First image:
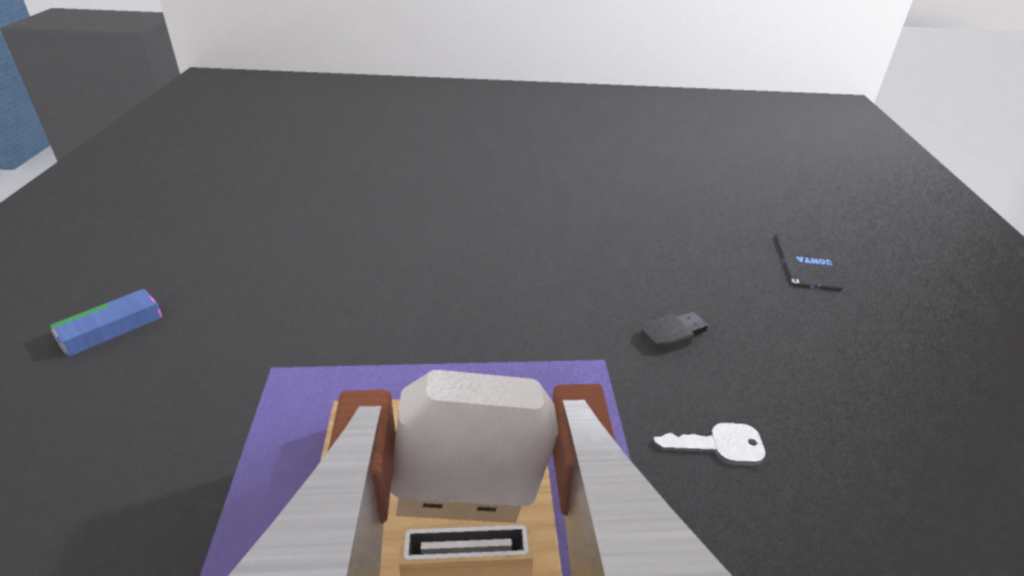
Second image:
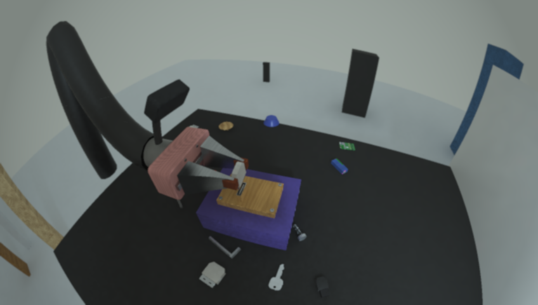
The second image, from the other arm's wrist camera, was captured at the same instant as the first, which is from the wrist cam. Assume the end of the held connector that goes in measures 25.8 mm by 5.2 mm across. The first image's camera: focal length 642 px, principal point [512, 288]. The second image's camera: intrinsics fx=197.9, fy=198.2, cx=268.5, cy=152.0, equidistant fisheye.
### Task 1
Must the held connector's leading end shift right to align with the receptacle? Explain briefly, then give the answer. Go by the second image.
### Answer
Lower end at [241, 182], receptacle at [241, 188]
Gap along the axis ≈ 12.8 mm
Pushed straight in, it lands at [241, 187]
Its miss has a component of 0.4 px right
Scale that way ≈ 0.63 px/mm
Offset = 0.4 / 0.63 = 0.6 mm
Final answer: No

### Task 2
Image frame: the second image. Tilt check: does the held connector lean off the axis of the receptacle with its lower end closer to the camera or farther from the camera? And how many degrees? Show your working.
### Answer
Lower end at [241, 182]
30 mm back along its center line: [237, 170]
If it were straight, that would be at [239, 168]
The difference has a component of 2.2 px closer to the camera
At about 0.49 px/mm, that's 2.2 / 0.49 = 4.5 mm
Its tail end leans asin(4.5 / 30) = 9° that way, so its lower end points farther from the camera
Final answer: Farther, 9°

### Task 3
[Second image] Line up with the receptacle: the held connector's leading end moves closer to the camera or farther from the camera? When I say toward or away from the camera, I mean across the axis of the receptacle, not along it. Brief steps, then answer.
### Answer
The second image: lower end at [241, 182], receptacle at [241, 188]
The first image: lower end at [456, 509], receptacle at [466, 541]
Let g be the gap along the axis, d the offset away from the second image's camera, and s the offset to the right in the second image
s ≈ 0.7 mm
In the second image it looks 9.7 mm out along the axis: 0.65 g + 0.76 d = 9.7
In the first image it looks 6.6 mm out along the axis: 0.53 g - 0.37 d + 0.77 s = 6.6
Solving: g = 12.7 mm, d = 1.9 mm
Final answer: Closer

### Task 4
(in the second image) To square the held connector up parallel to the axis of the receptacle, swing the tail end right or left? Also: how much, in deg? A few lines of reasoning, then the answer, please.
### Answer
Lower end at [241, 182]
30 mm back along its center line: [237, 170]
If it were straight, that would be at [239, 168]
The difference has a component of 1.6 px left
At about 0.7 px/mm, that's 1.6 / 0.7 = 2.3 mm
Its tail end leans asin(2.3 / 30) = 4° that way, so its lower end points right
Final answer: Right, 4°

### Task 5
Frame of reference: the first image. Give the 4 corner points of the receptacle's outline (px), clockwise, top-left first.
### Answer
[409, 533], [522, 528], [524, 550], [408, 555]

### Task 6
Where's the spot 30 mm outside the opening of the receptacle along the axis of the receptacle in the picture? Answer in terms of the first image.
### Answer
[464, 457]

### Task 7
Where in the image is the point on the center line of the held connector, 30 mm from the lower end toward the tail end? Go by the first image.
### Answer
[479, 415]

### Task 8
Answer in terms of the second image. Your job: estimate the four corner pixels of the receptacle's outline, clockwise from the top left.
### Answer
[242, 182], [245, 183], [240, 195], [236, 194]

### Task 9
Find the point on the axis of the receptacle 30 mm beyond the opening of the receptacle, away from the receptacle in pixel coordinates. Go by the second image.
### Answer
[239, 175]

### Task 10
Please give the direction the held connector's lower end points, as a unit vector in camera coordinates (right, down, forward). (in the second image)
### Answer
[0.04, 0.66, 0.75]

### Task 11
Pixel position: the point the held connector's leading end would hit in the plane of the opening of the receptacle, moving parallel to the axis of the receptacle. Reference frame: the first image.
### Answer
[458, 543]
